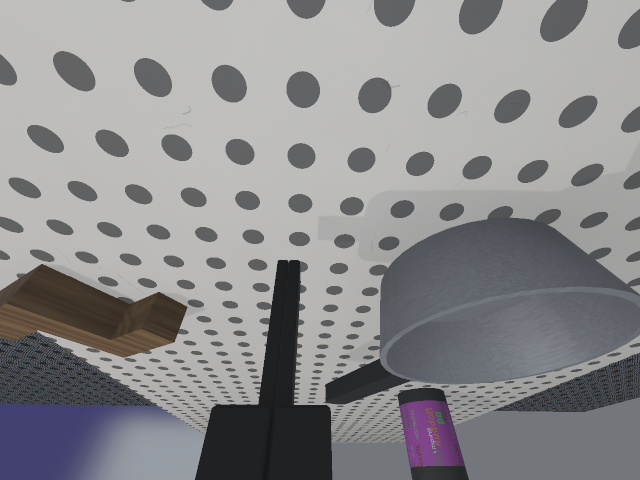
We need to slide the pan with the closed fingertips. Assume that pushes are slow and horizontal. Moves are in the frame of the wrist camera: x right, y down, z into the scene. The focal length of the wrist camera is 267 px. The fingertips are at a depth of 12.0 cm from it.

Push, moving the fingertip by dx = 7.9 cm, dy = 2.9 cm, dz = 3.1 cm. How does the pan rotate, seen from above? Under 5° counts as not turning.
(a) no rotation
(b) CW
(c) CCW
a

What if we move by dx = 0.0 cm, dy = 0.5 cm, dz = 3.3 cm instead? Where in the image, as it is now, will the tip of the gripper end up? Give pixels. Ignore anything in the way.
(296, 273)

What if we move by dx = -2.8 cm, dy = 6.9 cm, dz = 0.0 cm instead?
(227, 422)

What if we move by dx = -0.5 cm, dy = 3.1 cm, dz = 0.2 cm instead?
(280, 337)
